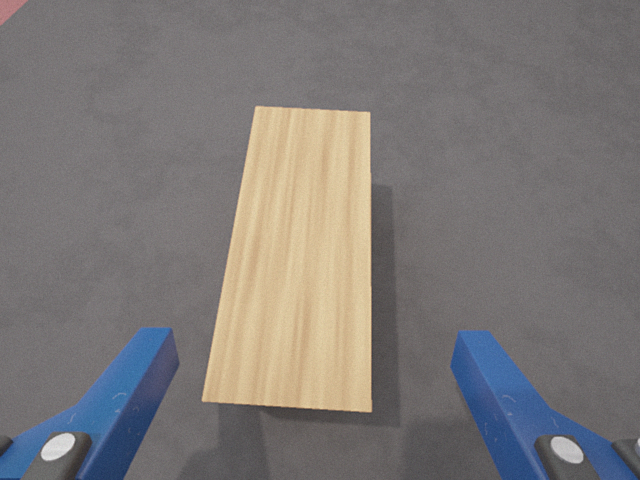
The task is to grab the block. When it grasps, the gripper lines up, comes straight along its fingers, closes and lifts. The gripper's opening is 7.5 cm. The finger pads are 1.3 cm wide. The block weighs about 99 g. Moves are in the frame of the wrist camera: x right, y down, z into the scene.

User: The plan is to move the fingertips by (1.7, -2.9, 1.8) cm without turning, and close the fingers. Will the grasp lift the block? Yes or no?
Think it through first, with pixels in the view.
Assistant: Open fingertips: (253, 239) and (486, 241)
Their height above the table: 3.4 cm
Way in: a finger hits the block at (222, 289).
Answer: No

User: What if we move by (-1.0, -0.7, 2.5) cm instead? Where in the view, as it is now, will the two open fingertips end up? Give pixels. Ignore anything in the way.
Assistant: (178, 302) and (397, 304)

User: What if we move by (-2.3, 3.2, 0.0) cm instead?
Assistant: (92, 465) and (370, 467)
